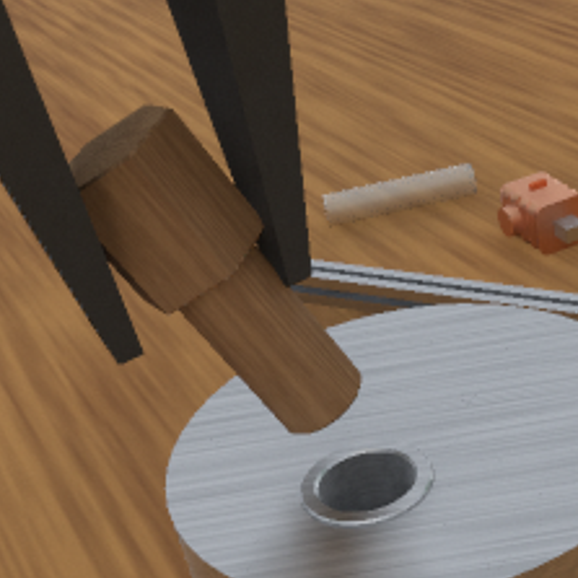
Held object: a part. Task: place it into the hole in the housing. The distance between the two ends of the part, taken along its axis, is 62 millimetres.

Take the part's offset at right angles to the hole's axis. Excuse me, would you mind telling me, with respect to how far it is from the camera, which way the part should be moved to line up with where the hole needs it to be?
Nearer the camera

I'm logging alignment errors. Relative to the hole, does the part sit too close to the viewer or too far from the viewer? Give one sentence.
It sits too far from the viewer.

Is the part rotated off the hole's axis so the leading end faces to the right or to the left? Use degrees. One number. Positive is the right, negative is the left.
24

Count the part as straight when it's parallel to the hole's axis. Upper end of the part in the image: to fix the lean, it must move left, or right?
right

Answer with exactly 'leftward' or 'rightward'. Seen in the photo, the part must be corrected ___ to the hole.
rightward

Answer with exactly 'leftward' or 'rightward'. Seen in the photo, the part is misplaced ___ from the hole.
leftward

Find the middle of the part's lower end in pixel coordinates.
(326, 403)

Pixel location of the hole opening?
(366, 479)

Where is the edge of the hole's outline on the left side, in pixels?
(317, 490)

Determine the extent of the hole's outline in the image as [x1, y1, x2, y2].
[317, 449, 414, 510]

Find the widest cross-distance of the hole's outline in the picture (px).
99

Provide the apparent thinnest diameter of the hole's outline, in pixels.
58

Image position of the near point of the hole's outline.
(373, 508)

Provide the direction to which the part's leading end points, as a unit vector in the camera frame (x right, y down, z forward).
[0.51, 0.67, 0.54]

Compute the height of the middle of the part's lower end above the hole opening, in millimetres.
10.7

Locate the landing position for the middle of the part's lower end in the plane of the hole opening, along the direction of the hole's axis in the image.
(337, 447)

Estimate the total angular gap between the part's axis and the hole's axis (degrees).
24
